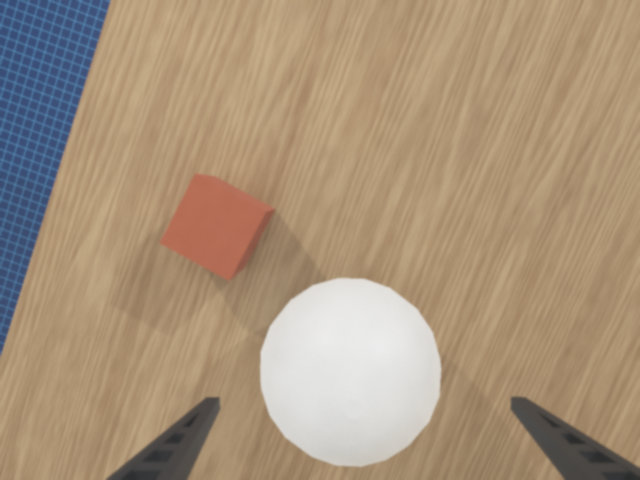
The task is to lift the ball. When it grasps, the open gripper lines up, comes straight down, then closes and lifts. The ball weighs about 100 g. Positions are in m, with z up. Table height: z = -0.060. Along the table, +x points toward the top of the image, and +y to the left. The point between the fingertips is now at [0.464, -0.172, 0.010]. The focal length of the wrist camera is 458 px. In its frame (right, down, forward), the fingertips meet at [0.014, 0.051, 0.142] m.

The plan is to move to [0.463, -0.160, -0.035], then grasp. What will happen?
It's held firmly, and lifts cleanly.

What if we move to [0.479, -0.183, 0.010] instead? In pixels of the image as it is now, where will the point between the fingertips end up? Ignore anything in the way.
[403, 356]

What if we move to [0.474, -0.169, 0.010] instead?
[356, 371]
